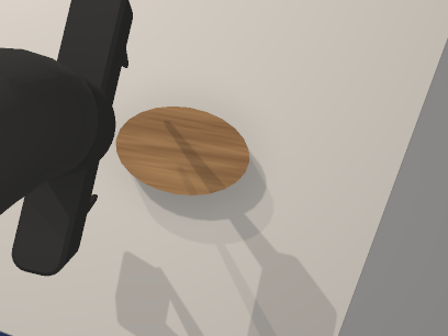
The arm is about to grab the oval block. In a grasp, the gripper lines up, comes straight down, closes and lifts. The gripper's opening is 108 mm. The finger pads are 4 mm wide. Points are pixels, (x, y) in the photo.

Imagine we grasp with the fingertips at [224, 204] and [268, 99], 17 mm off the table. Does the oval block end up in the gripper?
No.
